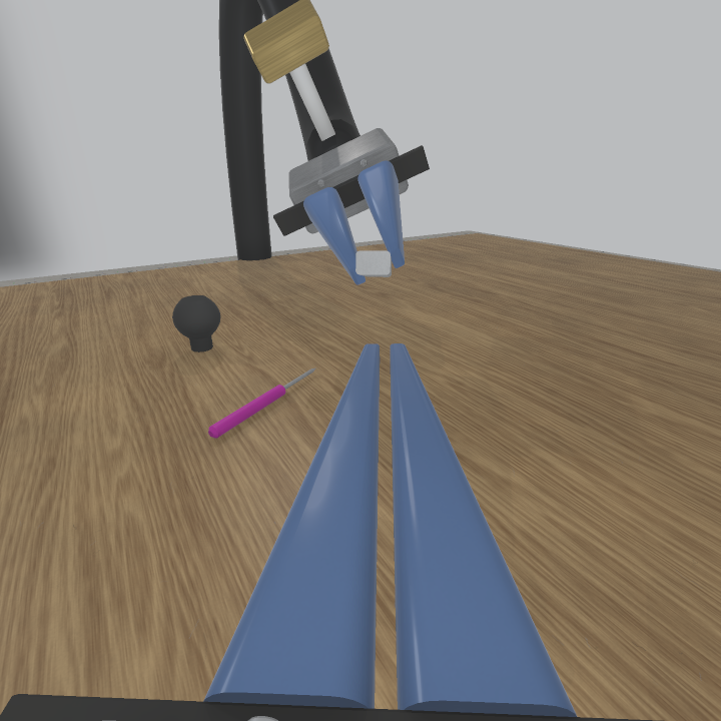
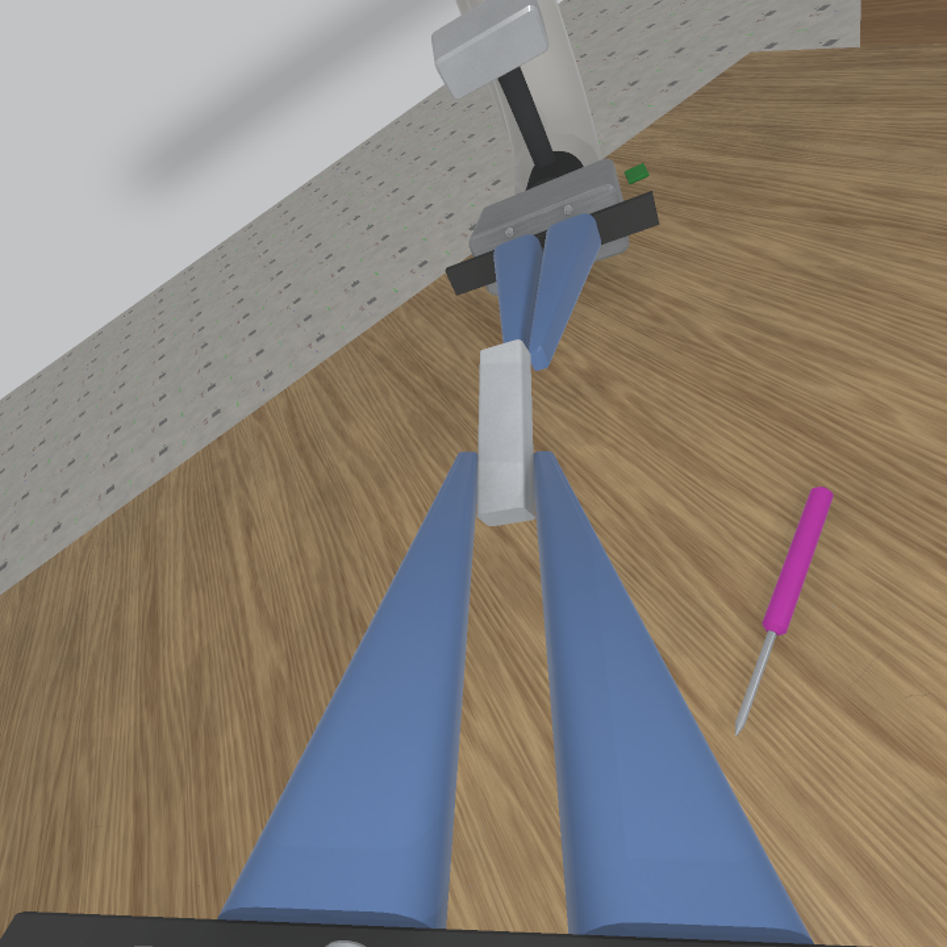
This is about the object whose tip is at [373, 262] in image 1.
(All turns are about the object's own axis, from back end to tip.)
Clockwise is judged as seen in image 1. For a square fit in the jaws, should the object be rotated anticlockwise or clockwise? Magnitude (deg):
anticlockwise, 24°
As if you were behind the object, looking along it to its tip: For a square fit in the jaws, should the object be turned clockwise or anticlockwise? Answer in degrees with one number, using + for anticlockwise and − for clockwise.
-24
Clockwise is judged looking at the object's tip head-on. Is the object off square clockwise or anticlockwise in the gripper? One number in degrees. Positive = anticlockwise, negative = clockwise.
-24
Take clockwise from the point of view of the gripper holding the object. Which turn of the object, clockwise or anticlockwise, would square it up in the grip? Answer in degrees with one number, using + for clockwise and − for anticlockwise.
24
